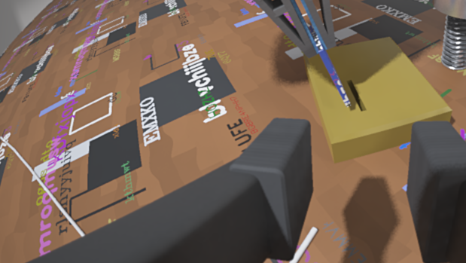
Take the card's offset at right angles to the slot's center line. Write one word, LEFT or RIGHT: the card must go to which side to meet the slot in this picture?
RIGHT

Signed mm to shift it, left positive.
-6 mm

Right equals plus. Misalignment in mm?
-6 mm

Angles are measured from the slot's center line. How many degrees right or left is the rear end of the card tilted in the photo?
17° left.

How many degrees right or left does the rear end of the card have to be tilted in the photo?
17° right.

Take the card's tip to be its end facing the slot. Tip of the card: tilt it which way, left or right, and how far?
17° to the left

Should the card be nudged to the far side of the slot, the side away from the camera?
Yes

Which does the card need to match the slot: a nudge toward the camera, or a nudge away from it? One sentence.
It needs a nudge away from the camera.

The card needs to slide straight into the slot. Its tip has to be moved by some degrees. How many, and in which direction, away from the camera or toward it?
3 degrees, toward the camera.
